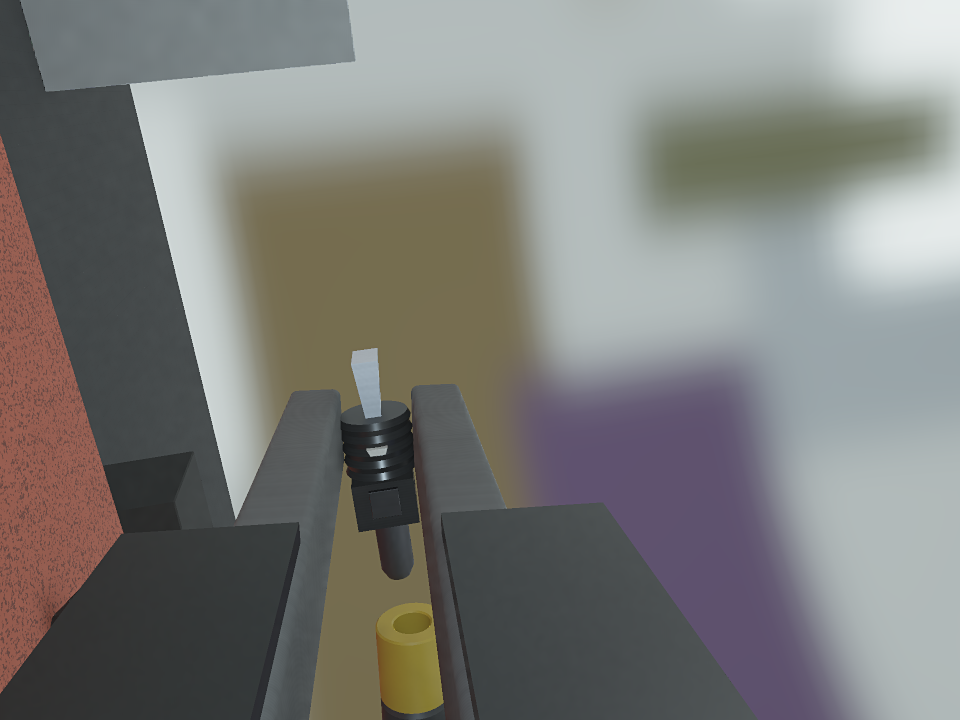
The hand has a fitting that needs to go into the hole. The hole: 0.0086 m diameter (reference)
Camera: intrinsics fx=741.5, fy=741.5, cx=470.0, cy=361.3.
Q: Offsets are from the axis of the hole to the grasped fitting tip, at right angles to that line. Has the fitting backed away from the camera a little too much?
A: Yes
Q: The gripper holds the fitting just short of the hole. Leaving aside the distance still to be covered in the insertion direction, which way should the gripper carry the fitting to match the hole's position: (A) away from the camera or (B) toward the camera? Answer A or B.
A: B
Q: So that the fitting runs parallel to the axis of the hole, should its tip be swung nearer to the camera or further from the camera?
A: nearer
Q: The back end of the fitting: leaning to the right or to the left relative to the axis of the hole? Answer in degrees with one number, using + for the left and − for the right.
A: 5
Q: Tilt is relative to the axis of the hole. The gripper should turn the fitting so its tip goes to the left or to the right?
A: So the tip goes to the left.
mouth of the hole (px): [411, 621]
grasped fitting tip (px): [399, 573]
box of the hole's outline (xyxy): [393, 611, 430, 632]
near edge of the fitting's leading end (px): [399, 579]
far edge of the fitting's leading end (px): [398, 567]
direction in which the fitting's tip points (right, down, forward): [0.11, 0.95, 0.28]
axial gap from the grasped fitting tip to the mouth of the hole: 11 mm
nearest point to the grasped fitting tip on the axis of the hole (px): [409, 580]
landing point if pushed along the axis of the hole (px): [401, 614]
